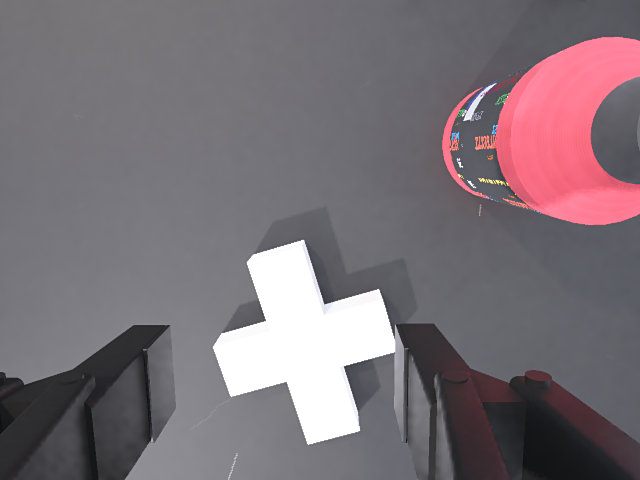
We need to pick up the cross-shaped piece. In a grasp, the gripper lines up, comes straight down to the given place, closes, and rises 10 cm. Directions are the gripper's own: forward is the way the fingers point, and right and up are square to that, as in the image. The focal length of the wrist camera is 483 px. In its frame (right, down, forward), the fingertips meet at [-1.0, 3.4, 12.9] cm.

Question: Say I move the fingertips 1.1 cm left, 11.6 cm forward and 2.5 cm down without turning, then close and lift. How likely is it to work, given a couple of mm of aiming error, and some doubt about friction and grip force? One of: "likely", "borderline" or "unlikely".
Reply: unlikely

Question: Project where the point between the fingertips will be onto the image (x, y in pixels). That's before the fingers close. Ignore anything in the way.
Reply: [285, 315]

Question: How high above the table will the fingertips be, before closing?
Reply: 0.7 cm
